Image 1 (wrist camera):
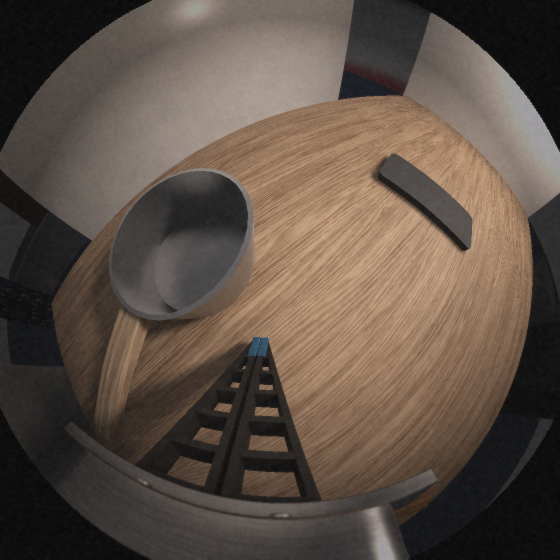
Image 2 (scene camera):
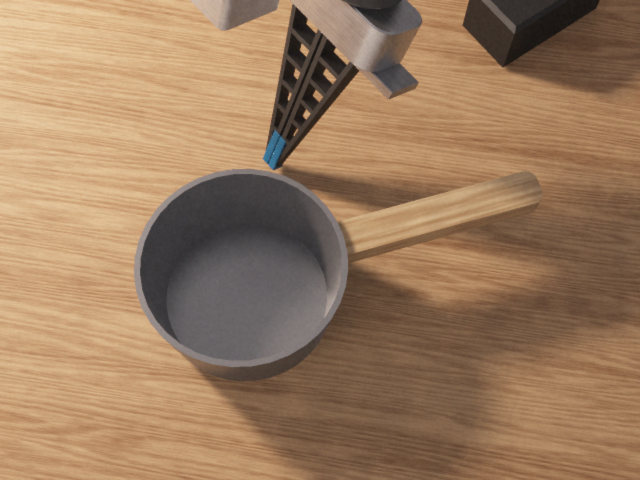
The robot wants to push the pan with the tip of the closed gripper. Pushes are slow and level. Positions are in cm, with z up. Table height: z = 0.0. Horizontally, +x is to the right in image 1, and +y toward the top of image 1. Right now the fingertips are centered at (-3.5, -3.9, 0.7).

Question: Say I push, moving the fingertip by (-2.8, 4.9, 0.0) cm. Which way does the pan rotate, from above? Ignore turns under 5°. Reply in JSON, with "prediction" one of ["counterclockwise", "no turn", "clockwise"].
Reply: {"prediction": "counterclockwise"}

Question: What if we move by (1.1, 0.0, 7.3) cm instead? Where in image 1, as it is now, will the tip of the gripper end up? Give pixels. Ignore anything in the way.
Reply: (267, 349)

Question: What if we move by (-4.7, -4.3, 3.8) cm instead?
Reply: (183, 403)

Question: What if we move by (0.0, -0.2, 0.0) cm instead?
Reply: (261, 343)
